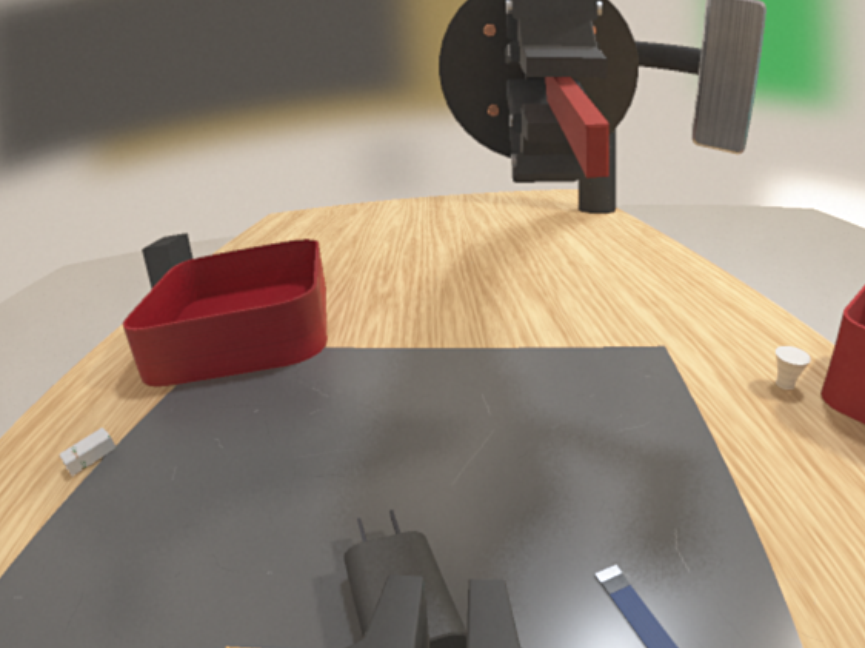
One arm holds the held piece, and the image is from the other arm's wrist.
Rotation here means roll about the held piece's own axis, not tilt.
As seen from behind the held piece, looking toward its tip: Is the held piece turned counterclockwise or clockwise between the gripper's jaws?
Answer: clockwise

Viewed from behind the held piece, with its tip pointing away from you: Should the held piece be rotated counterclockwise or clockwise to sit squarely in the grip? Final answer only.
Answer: counterclockwise

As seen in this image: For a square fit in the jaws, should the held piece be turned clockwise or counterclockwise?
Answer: clockwise

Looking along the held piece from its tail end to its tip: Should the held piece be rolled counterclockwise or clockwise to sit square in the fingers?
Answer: counterclockwise
